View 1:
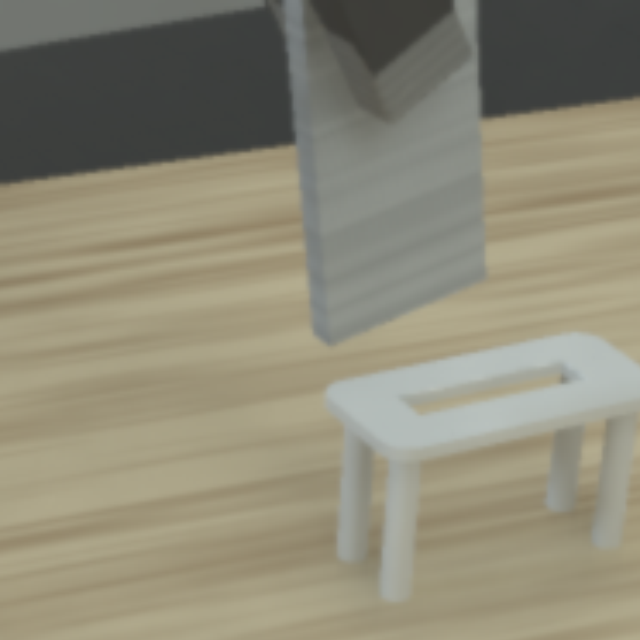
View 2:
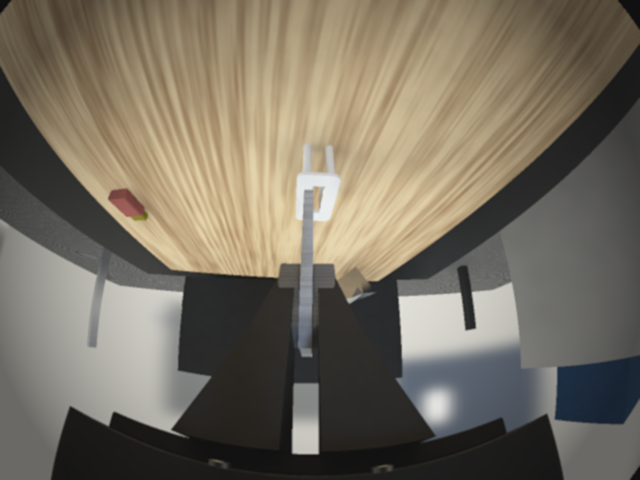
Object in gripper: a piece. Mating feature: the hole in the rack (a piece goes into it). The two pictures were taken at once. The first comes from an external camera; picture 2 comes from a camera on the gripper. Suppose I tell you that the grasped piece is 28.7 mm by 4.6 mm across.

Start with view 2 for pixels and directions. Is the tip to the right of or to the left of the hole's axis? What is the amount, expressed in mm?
left, 4.2 mm

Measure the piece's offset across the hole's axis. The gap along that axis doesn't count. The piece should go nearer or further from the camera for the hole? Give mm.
Further, 22.7 mm.

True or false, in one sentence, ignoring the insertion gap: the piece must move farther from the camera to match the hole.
True, it must move farther from the camera.

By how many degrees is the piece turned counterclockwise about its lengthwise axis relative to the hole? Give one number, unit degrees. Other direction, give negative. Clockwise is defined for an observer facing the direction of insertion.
+5

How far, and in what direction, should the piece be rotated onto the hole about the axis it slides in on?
5 degrees clockwise

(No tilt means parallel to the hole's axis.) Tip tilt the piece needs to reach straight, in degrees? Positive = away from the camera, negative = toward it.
-9°
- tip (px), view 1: [400, 308]
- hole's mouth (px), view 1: [492, 386]
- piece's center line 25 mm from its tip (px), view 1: [390, 153]
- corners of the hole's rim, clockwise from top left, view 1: [398, 396], [562, 360], [585, 377], [420, 413]
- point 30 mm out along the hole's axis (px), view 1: [510, 205]
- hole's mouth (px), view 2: [316, 201]
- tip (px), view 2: [309, 208]
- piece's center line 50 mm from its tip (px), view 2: [307, 301]
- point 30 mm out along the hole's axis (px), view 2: [316, 243]
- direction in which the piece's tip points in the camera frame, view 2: [0.01, -0.85, 0.52]
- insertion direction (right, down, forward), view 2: [0.00, -0.92, 0.38]
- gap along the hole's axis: 20.0 mm
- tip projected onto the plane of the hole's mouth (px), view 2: [309, 178]
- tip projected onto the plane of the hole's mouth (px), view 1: [391, 429]
